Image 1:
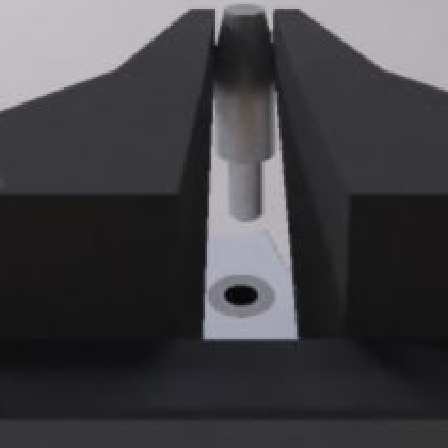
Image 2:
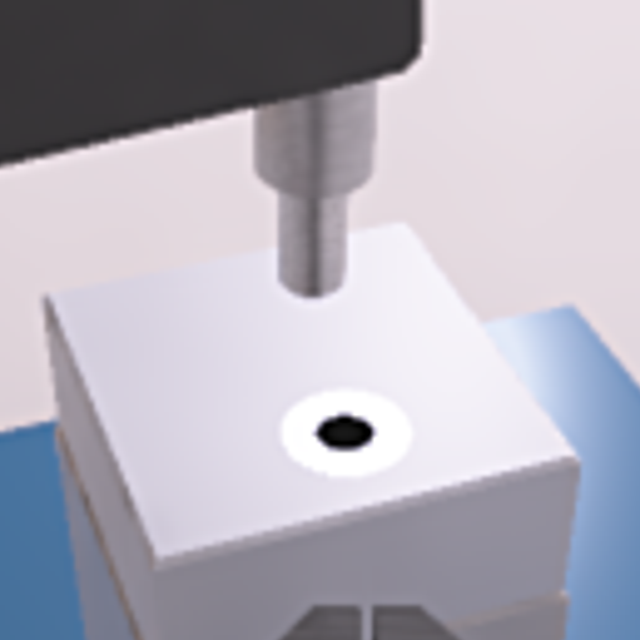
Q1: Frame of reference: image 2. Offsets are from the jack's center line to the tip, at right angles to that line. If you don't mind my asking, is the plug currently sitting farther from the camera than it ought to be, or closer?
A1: closer
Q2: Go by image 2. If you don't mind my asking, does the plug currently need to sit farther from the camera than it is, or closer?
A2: farther
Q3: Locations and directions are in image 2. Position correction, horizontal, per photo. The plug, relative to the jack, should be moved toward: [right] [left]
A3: Right
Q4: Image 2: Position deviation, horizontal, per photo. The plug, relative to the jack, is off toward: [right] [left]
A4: Left
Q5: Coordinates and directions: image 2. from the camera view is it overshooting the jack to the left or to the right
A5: to the left
